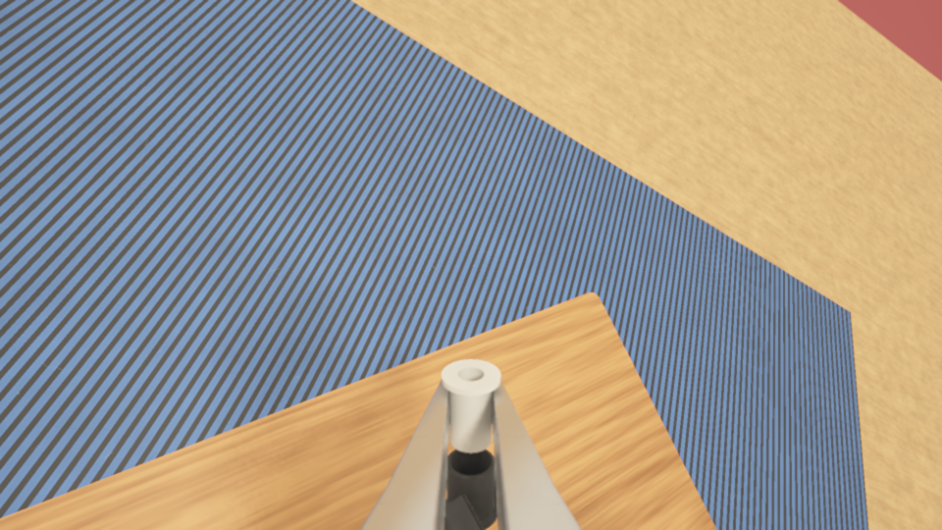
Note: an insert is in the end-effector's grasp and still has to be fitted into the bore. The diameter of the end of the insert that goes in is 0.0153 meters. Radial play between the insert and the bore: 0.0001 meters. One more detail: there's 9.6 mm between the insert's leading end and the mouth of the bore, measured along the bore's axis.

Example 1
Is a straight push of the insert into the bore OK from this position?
Yes. It's lined up and straight, so push it straight in.
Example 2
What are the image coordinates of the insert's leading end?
(470, 438)
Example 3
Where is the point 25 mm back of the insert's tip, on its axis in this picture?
(471, 378)
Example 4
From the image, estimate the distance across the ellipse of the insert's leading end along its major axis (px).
42 px
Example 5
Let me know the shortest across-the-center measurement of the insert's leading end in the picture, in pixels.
27 px
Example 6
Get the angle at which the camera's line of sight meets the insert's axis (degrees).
53°
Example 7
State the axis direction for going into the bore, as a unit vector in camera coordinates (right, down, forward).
[0.00, 0.95, 0.32]
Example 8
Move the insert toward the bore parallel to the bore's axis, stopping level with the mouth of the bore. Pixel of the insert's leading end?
(470, 460)
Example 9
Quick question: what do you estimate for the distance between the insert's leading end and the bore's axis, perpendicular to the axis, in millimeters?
0.1 mm
